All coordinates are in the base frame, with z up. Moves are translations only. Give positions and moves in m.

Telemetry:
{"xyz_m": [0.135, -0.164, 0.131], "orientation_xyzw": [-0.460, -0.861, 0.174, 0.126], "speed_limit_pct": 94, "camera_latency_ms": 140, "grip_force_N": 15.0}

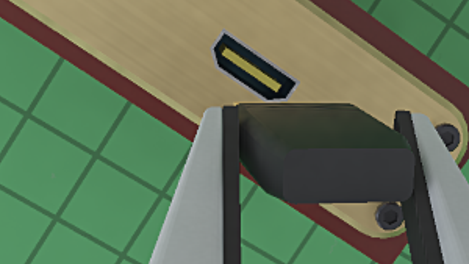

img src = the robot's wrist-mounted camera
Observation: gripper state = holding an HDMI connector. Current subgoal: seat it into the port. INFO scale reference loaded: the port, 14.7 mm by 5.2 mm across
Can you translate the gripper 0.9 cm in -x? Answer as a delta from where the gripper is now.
[-0.009, 0.000, 0.000]
